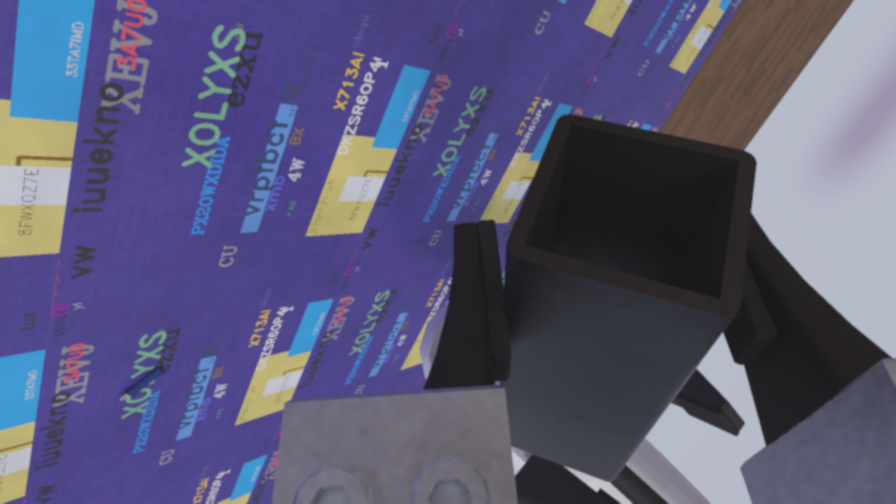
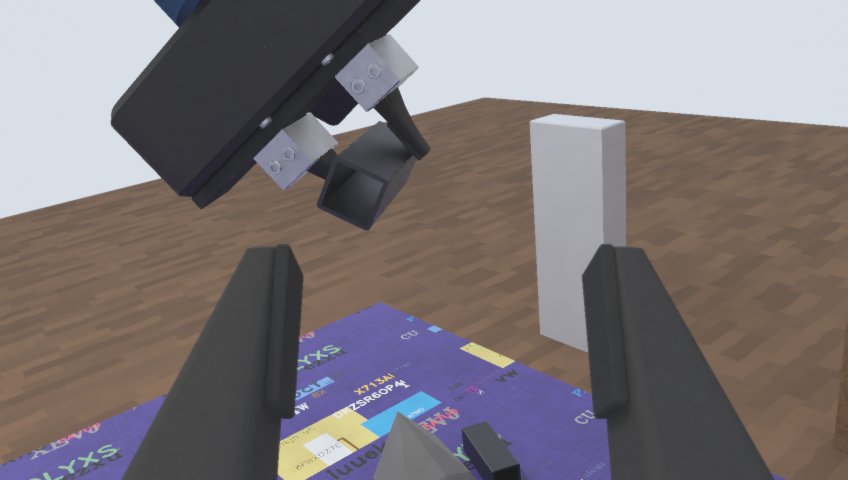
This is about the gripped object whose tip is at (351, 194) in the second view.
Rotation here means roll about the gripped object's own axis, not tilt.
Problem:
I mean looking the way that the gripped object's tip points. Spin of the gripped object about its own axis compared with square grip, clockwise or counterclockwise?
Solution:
Clockwise
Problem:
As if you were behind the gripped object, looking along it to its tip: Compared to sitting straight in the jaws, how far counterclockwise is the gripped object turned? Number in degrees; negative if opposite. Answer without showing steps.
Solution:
-24
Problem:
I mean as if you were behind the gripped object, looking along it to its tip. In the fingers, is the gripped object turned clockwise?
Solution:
Yes
